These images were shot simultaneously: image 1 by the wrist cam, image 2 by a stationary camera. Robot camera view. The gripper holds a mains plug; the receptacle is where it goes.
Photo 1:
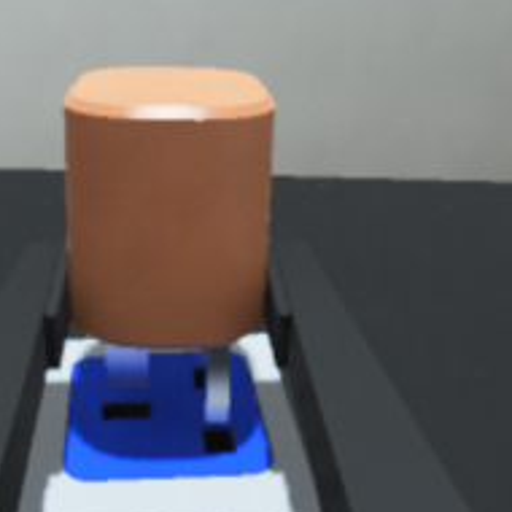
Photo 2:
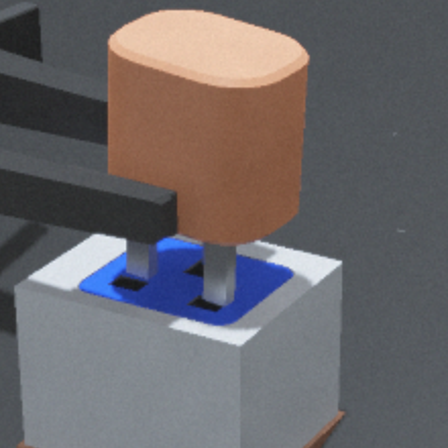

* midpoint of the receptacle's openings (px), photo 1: (164, 408)
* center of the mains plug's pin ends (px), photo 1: (165, 385)
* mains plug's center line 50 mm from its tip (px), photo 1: (168, 140)
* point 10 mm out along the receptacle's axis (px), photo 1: (164, 365)
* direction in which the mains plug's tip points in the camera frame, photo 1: [-0.01, 0.93, 0.37]
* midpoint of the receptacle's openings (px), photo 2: (187, 278)
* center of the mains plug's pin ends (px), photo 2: (201, 273)
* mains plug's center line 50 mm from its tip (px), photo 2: (208, 82)
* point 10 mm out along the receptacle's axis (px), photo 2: (187, 241)
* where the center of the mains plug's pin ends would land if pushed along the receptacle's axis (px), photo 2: (201, 283)
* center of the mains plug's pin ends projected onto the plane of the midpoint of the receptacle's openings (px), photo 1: (165, 397)
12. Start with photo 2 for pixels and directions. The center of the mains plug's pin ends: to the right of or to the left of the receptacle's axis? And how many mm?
right, 3 mm
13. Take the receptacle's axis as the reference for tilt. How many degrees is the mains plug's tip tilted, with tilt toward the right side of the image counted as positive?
-2°
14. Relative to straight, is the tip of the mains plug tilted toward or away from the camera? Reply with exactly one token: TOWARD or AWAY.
AWAY
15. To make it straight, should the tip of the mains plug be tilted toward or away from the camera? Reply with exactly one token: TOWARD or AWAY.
TOWARD
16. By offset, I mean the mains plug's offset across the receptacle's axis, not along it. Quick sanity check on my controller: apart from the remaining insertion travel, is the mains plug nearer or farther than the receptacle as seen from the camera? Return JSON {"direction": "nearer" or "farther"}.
{"direction": "nearer"}
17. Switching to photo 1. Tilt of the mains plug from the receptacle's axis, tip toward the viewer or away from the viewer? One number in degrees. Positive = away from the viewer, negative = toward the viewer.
-3
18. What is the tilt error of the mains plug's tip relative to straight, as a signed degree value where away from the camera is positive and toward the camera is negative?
-3°
